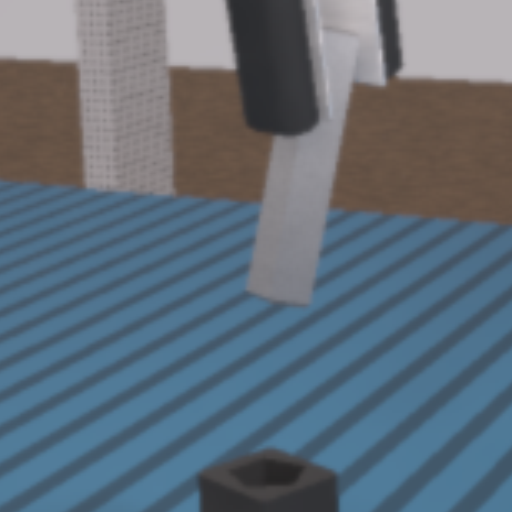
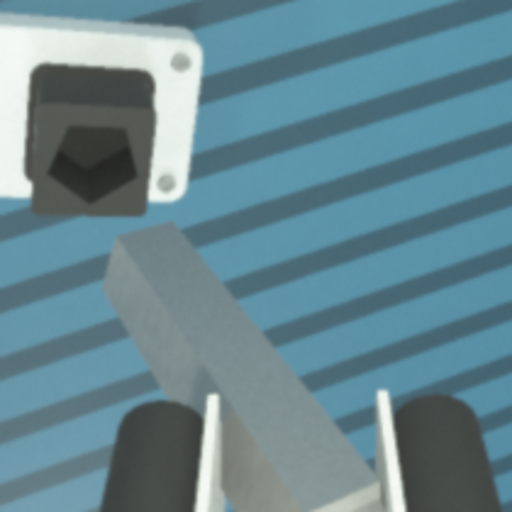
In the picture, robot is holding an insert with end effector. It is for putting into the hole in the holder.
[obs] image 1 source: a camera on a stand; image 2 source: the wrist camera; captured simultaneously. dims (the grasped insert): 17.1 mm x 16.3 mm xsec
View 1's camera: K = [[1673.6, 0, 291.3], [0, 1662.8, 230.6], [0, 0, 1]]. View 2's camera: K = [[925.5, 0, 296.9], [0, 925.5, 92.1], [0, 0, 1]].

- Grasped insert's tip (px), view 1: (280,301)
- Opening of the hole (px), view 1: (267,473)
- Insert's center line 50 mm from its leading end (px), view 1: (317,105)
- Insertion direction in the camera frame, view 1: [0.03, 0.97, 0.24]
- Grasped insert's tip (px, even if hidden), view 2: (144,259)
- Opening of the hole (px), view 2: (94,162)
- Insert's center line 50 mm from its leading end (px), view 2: (272,441)
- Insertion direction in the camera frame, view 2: [-0.25, -0.34, 0.91]
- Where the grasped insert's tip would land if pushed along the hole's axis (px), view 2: (124,161)
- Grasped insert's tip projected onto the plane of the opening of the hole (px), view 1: (285,465)

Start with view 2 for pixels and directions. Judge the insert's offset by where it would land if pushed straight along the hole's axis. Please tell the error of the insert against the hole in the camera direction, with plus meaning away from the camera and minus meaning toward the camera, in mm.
+1.0 mm

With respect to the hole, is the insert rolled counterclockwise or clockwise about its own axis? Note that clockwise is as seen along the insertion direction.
Counterclockwise

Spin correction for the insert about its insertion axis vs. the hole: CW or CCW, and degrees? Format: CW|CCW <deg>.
CW 10

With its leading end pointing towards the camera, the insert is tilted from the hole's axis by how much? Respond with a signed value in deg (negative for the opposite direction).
5

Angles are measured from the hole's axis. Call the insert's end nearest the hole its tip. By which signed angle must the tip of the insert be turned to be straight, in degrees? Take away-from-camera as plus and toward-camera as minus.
+5°

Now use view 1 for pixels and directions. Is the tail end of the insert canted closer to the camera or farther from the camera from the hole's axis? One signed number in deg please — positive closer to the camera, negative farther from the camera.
-9

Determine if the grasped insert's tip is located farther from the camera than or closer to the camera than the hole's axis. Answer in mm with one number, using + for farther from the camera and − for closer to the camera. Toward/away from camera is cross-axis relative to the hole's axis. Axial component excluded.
4.7

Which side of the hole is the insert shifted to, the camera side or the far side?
The far side, 4.7 mm.
